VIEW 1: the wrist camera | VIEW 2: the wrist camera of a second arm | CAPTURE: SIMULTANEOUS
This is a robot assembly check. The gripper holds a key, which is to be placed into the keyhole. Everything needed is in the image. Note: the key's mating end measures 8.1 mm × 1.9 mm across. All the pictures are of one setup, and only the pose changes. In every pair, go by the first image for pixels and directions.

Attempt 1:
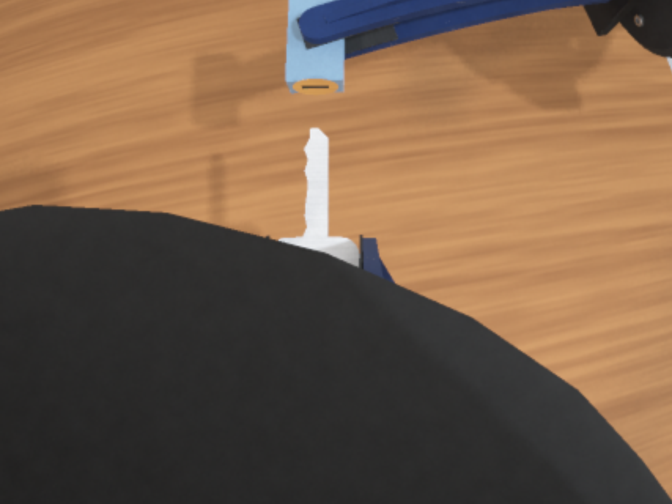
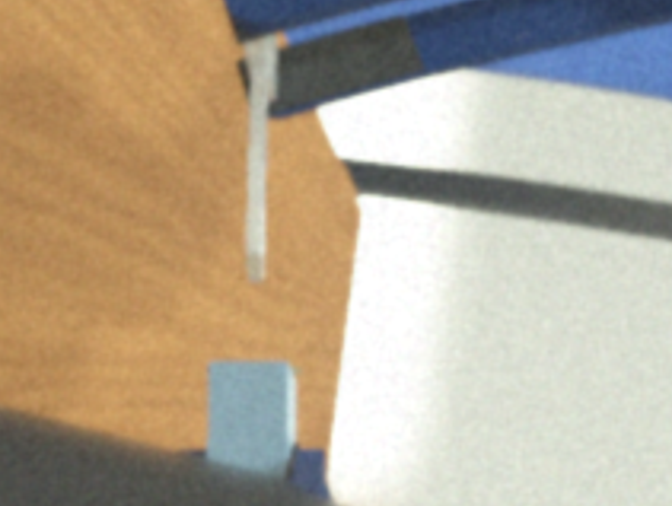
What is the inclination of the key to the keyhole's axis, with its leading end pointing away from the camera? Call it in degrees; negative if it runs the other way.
0
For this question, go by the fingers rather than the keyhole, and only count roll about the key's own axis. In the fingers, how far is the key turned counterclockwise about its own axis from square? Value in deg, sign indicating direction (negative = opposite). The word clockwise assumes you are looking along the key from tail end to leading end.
0
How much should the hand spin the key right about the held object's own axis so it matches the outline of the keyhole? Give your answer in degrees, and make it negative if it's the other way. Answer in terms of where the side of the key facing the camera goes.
0

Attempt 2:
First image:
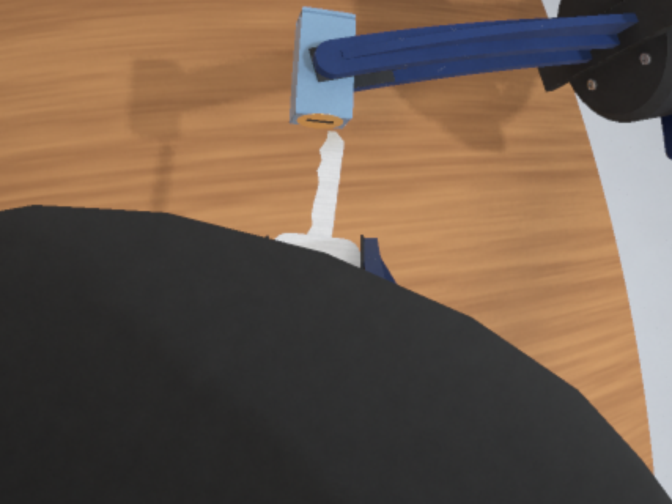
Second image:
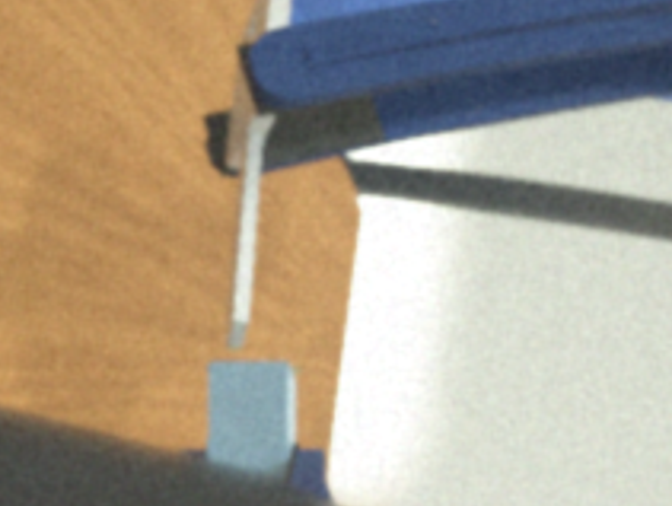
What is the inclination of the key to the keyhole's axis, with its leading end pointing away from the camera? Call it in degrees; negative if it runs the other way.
4
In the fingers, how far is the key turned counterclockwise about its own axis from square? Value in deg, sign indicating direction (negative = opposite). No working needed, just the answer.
0
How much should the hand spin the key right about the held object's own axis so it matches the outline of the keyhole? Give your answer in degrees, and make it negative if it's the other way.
17

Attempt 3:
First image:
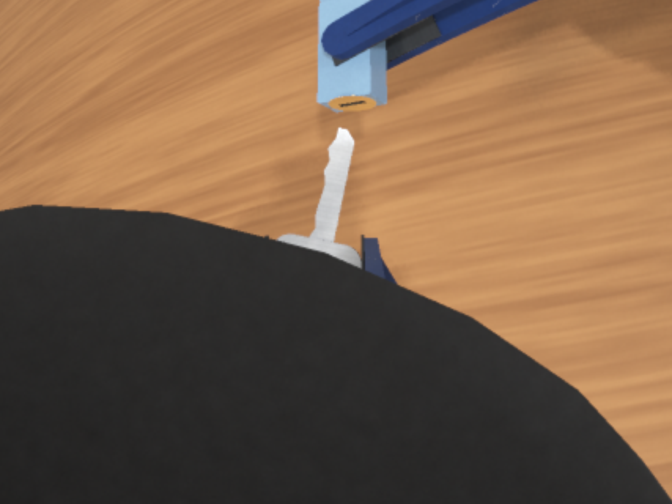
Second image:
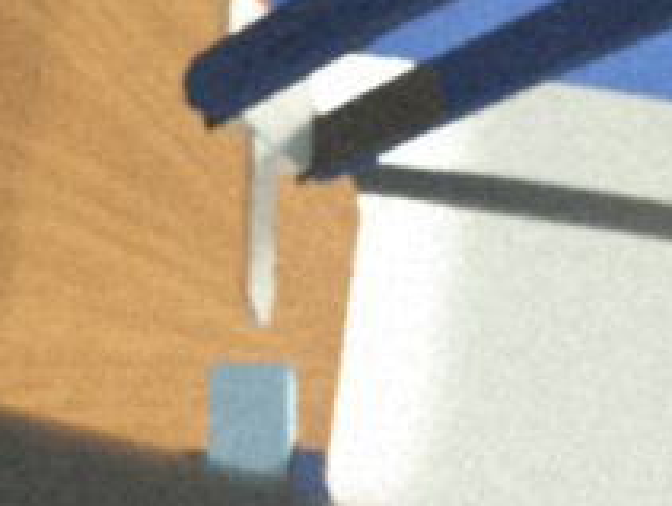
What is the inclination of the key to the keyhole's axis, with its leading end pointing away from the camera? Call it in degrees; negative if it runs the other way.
-7
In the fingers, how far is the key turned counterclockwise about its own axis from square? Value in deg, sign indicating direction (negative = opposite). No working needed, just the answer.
1
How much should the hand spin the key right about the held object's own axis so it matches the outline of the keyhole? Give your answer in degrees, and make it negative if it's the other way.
-27

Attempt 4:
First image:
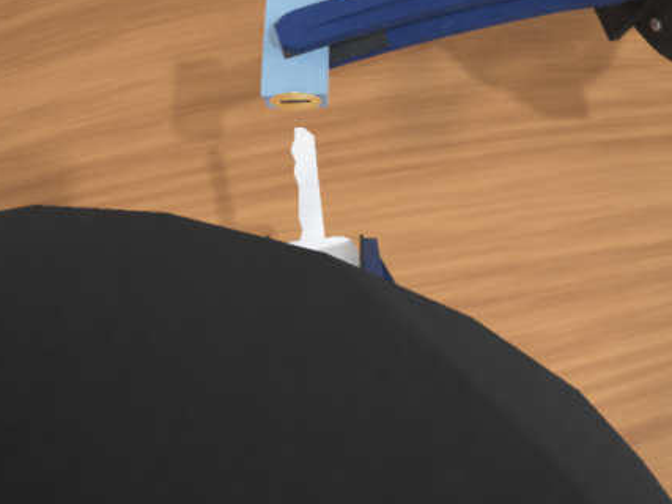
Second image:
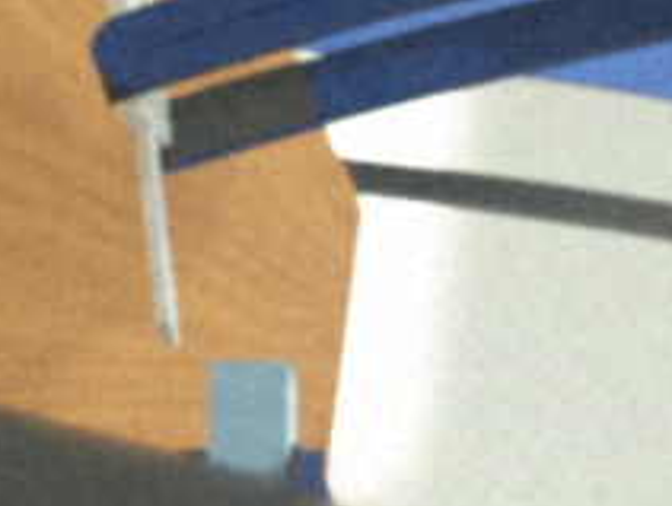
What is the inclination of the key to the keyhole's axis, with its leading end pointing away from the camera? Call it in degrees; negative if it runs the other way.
-7
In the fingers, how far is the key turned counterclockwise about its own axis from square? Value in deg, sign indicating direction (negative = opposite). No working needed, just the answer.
-3
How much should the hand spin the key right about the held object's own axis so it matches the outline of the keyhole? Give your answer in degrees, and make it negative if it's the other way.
-2
